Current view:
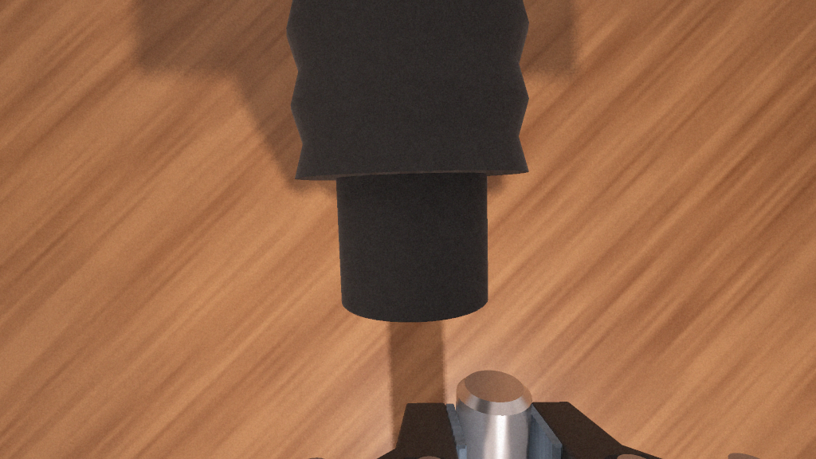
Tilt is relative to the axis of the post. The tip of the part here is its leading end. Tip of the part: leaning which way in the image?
Right
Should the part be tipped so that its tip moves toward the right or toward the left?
Its tip should move toward the left.
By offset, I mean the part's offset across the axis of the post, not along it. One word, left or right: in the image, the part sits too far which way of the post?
left
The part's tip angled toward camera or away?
toward
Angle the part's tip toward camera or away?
away
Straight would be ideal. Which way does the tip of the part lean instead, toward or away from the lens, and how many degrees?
Toward the lens, 4°
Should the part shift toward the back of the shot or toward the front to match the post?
Toward the back
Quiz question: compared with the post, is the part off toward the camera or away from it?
Toward it
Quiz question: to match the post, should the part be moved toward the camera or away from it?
Away from it
